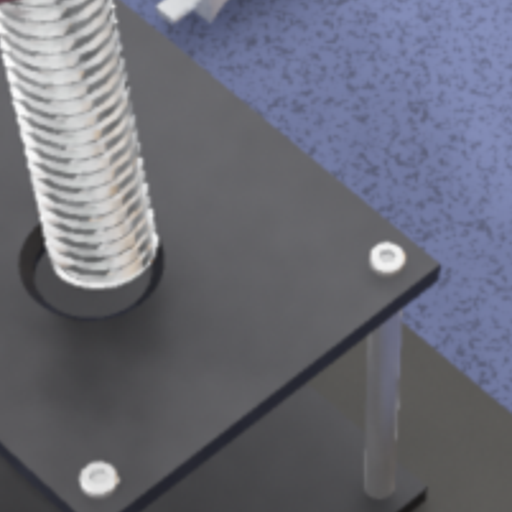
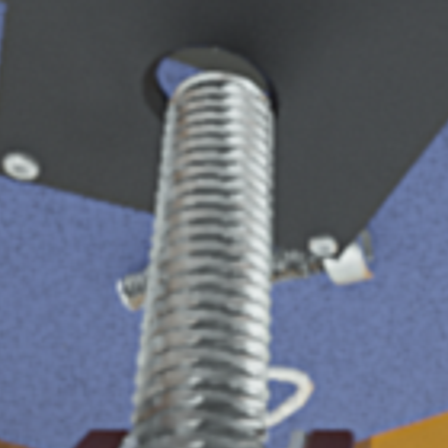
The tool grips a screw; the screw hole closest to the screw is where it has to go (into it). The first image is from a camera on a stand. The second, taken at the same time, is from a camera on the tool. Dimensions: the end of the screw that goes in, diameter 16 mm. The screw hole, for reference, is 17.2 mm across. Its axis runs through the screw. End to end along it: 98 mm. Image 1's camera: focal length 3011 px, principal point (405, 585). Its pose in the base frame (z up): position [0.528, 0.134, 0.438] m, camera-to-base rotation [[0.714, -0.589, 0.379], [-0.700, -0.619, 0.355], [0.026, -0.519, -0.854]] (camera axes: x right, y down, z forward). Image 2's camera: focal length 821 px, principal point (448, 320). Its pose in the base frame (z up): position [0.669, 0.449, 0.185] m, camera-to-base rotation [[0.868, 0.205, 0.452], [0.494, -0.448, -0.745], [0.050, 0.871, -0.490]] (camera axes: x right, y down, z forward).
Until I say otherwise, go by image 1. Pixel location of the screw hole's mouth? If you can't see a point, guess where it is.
(91, 261)
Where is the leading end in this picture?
(104, 252)
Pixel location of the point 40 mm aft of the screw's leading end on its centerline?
(61, 47)
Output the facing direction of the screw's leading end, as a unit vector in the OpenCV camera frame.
[0.06, 0.60, 0.80]
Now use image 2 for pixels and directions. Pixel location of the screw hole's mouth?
(211, 98)
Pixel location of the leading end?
(221, 109)
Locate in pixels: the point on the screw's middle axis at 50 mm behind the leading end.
(204, 373)
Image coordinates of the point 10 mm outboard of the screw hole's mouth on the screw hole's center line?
(205, 146)
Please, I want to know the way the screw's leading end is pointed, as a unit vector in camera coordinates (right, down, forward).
[-0.12, -0.81, 0.58]
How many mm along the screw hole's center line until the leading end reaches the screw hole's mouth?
1.1 mm
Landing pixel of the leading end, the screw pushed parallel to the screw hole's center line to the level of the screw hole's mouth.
(222, 104)
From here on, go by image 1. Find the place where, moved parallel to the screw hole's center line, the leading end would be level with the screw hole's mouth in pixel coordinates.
(104, 257)
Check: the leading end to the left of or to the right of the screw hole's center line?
right
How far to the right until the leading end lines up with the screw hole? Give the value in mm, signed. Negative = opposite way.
-1.9
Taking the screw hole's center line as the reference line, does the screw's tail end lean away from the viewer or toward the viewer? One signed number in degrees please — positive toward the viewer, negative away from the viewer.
-6
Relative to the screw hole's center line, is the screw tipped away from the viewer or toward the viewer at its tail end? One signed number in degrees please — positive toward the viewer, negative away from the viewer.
-6
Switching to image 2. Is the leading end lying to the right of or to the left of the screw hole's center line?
right
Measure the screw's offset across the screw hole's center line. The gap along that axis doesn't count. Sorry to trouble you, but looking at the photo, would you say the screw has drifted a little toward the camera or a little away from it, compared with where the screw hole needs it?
away
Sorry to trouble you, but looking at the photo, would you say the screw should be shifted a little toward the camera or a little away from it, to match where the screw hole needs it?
toward
